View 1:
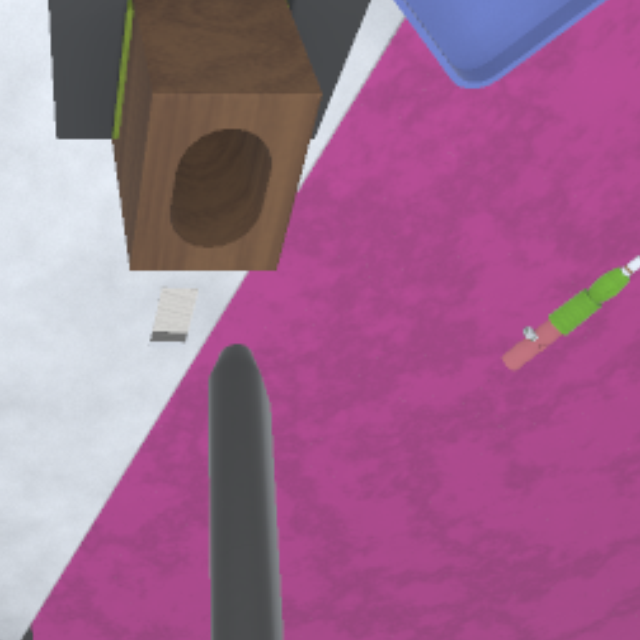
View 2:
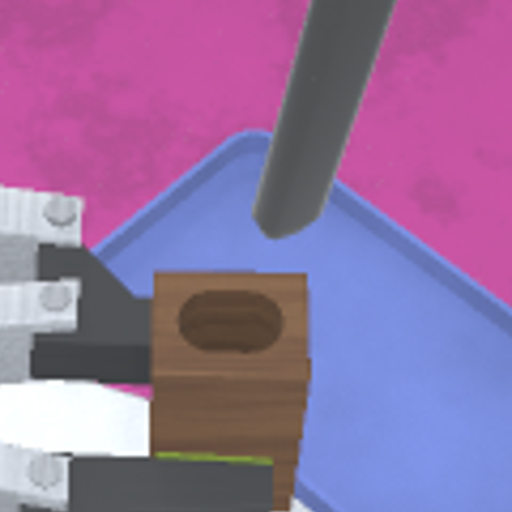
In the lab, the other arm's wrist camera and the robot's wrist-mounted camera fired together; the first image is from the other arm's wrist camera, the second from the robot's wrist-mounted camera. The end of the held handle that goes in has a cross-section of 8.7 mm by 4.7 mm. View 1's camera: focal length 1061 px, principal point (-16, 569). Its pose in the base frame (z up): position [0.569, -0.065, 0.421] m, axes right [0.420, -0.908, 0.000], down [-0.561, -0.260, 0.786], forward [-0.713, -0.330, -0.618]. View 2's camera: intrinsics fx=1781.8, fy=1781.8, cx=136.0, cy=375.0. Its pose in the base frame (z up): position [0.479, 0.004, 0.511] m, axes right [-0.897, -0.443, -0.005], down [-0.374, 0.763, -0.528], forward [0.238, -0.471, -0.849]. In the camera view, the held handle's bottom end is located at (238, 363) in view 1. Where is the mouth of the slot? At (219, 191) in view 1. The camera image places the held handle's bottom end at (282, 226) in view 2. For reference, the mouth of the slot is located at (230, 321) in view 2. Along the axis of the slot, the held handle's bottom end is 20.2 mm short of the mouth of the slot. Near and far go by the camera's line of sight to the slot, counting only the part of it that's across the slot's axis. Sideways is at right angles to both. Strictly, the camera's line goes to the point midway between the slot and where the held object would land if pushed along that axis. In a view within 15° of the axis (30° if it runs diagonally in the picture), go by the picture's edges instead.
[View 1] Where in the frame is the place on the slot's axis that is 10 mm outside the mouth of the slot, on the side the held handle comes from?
(234, 250)

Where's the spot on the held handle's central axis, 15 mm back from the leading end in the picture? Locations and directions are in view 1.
(243, 492)

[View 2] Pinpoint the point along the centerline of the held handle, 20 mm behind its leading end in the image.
(312, 130)

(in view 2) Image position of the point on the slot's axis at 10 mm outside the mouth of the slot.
(234, 275)

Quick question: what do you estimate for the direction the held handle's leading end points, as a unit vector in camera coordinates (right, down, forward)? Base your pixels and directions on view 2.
[-0.09, 0.43, 0.90]

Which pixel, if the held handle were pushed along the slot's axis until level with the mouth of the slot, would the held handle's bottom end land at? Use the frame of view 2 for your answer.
(272, 322)

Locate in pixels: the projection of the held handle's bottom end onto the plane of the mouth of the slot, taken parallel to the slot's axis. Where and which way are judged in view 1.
(210, 235)

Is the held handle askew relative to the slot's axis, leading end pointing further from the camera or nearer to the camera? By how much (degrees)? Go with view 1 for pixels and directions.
Nearer, 3°

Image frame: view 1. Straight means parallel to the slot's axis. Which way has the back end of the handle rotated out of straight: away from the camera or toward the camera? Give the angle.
Away from the camera, 3°

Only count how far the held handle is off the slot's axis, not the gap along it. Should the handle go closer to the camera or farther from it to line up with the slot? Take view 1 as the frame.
Closer

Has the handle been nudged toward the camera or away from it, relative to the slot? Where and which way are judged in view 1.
Away from it

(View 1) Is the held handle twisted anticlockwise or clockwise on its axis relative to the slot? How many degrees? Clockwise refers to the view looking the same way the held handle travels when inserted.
Anticlockwise, 23°

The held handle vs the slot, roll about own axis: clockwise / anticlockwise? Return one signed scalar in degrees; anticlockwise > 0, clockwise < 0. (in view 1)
23
